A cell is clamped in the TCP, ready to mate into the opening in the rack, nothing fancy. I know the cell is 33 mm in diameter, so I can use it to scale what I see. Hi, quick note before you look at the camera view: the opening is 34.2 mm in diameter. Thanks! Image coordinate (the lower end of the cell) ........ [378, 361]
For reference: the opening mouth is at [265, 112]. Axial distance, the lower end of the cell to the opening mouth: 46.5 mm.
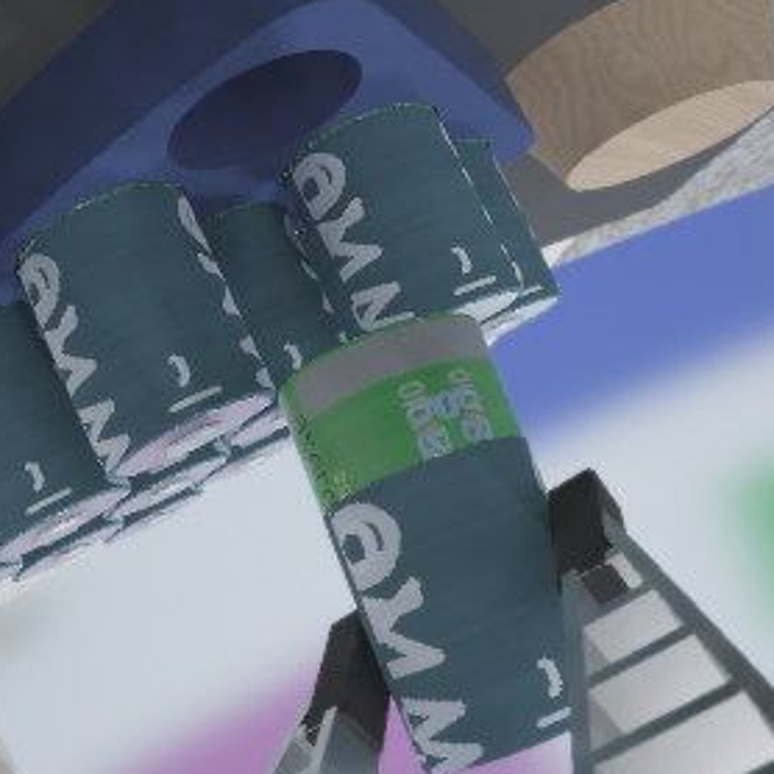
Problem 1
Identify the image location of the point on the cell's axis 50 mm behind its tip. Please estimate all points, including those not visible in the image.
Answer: [497, 664]
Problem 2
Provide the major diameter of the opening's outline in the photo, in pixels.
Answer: 212 px
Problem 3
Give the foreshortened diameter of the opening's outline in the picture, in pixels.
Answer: 85 px
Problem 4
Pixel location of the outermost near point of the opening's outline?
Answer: [245, 70]
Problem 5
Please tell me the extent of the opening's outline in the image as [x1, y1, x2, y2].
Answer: [167, 49, 362, 170]
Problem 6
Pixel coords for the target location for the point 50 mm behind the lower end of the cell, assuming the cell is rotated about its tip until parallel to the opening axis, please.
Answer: [517, 648]
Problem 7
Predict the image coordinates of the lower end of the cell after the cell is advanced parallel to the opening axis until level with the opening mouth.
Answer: [259, 115]
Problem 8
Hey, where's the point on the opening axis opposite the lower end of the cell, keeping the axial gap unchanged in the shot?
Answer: [385, 358]
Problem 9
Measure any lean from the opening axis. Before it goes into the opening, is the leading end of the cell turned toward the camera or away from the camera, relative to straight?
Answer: away
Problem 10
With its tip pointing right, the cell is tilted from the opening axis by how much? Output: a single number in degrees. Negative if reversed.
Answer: 4
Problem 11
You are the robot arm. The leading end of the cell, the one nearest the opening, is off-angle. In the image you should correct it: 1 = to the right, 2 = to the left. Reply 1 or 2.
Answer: 2
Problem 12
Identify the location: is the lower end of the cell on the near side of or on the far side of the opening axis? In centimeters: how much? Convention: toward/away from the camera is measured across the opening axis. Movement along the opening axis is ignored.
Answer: 0.0 cm
